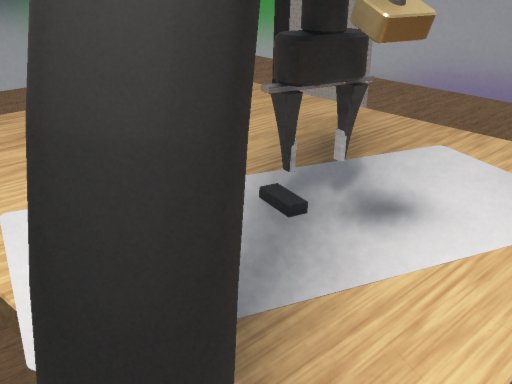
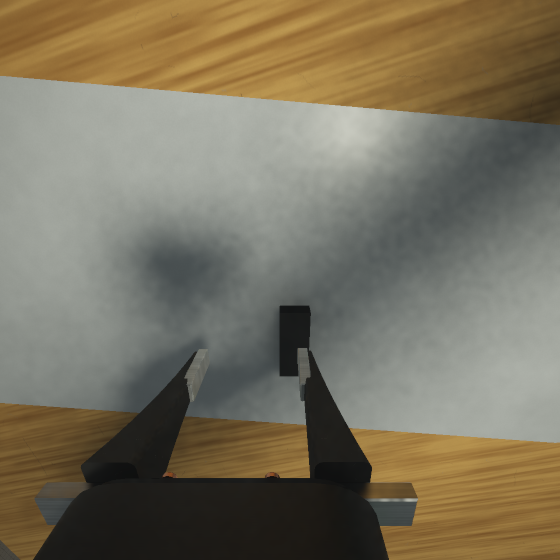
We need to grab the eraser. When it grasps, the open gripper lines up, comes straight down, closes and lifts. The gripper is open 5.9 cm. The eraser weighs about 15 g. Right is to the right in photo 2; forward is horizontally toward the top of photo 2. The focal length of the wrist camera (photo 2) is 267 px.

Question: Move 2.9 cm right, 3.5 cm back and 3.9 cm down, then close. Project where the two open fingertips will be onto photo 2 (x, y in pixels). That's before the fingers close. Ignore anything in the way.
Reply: (259, 362) and (329, 361)

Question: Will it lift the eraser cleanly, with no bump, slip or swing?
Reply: Yes.
